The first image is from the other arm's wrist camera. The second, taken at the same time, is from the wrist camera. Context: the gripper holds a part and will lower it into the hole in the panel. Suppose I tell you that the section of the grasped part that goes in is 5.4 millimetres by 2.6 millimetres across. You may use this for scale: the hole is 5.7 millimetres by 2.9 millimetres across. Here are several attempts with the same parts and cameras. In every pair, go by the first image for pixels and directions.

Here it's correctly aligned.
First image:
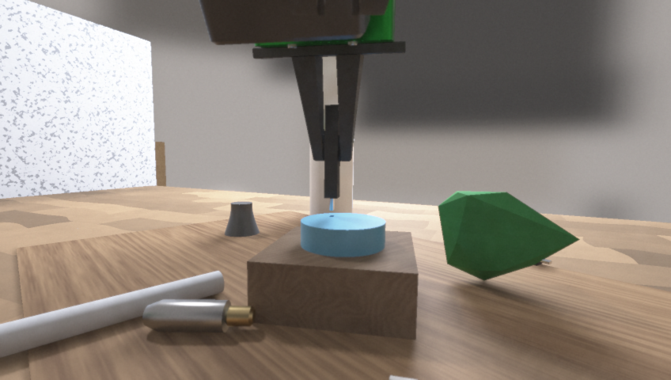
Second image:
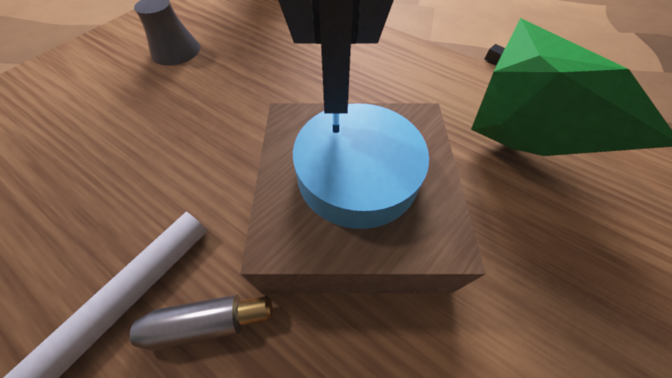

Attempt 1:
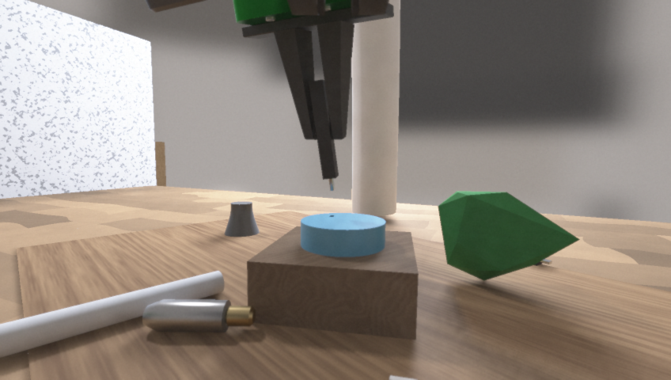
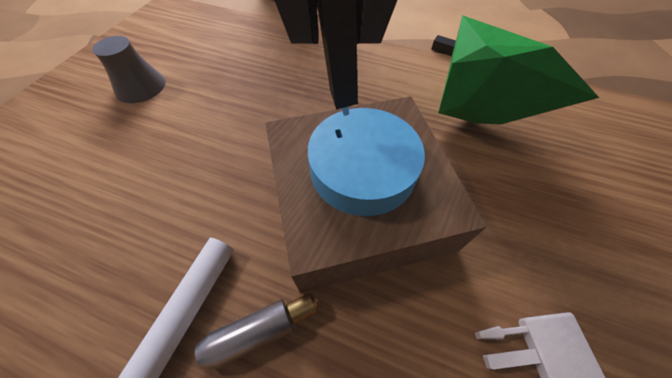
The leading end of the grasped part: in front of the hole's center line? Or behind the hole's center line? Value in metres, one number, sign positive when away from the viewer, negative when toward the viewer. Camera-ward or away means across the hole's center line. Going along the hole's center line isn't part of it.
-0.005
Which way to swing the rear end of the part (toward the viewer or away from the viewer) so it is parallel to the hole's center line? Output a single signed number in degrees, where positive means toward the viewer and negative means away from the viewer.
-6.0
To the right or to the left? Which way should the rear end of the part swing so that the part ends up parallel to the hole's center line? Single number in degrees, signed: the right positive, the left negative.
+8.4
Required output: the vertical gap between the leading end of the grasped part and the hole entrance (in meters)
0.018 m

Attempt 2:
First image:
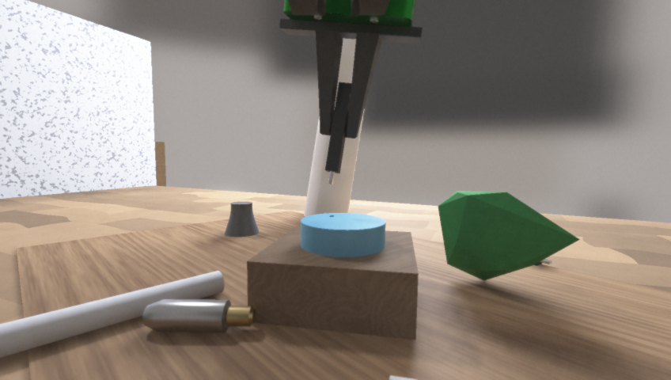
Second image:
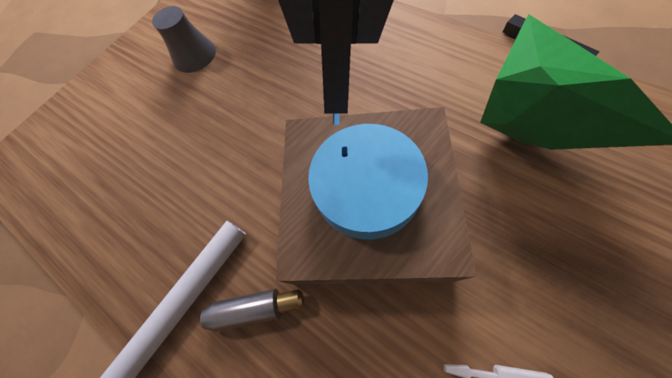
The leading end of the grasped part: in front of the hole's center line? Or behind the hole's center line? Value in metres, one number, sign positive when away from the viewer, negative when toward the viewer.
+0.003
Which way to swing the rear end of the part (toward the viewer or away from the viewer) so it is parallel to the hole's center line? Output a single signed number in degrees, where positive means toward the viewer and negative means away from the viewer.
+8.1
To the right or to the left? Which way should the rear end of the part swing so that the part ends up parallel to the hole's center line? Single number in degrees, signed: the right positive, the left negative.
-8.4
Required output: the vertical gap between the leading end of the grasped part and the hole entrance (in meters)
0.022 m

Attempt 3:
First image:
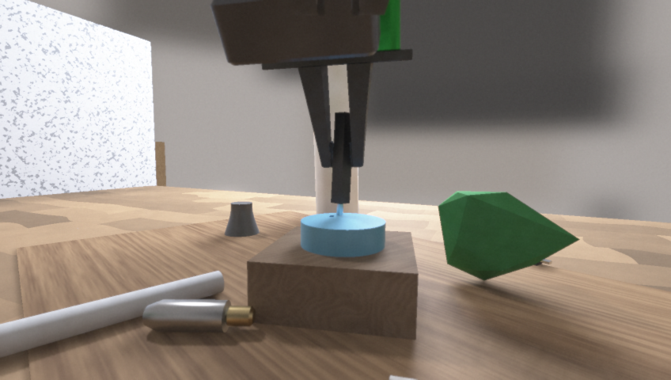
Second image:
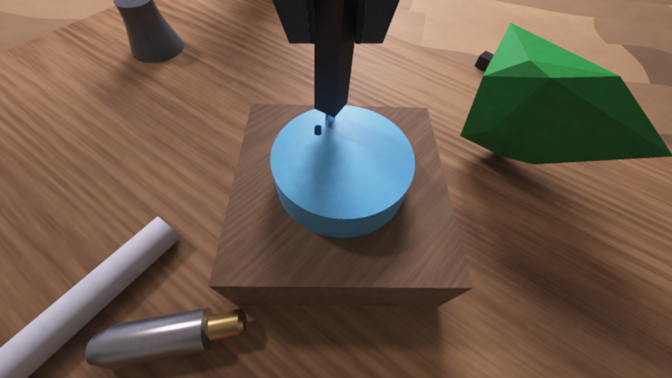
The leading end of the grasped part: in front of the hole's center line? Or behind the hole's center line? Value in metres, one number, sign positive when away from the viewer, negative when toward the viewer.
+0.003
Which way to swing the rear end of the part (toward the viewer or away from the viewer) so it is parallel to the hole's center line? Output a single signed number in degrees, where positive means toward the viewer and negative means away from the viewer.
+0.7
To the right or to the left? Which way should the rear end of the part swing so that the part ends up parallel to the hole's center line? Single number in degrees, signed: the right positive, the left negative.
-2.0
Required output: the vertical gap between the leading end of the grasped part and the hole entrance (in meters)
0.000 m

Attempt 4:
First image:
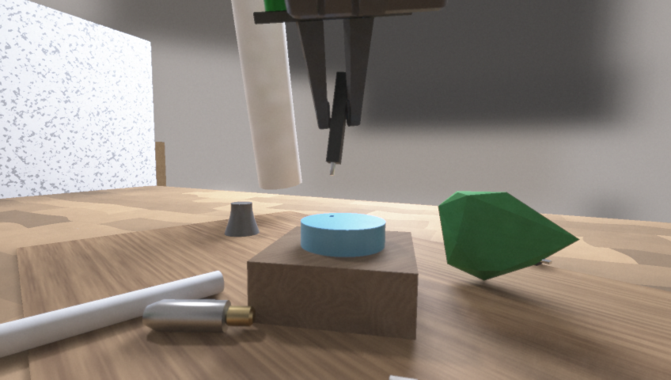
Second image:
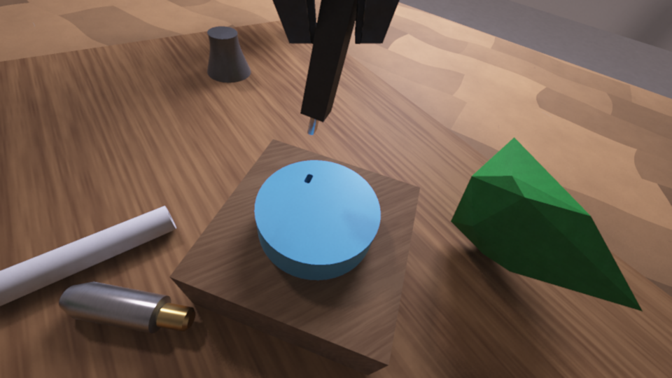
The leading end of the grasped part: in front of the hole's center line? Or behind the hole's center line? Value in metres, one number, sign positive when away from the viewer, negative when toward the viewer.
0.000
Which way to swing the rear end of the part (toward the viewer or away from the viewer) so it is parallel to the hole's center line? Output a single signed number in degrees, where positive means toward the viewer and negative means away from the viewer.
+8.4
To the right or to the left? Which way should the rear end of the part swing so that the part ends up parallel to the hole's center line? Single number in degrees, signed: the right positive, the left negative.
-6.2
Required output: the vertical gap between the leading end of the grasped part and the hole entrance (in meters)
0.028 m

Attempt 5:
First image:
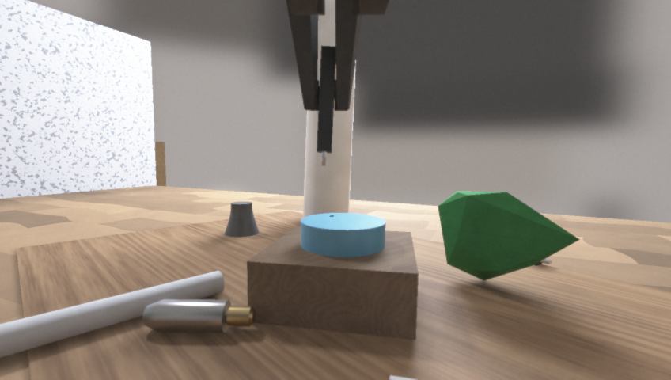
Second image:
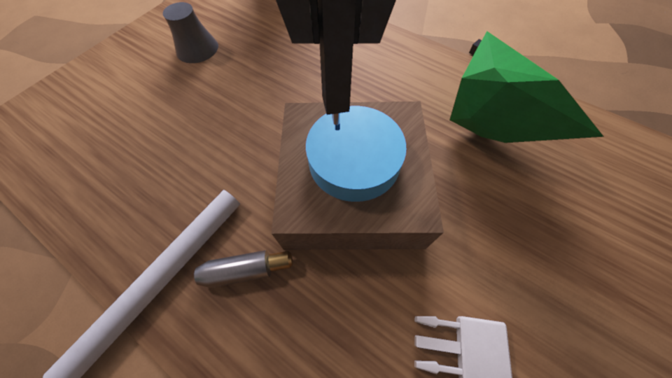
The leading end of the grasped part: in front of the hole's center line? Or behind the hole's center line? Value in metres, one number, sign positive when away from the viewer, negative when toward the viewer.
-0.024
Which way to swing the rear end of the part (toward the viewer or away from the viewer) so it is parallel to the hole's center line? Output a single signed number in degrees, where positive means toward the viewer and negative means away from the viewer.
+4.8
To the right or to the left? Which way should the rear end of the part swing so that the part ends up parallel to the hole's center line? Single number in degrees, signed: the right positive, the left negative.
-2.0
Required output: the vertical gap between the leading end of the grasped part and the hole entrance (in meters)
0.035 m
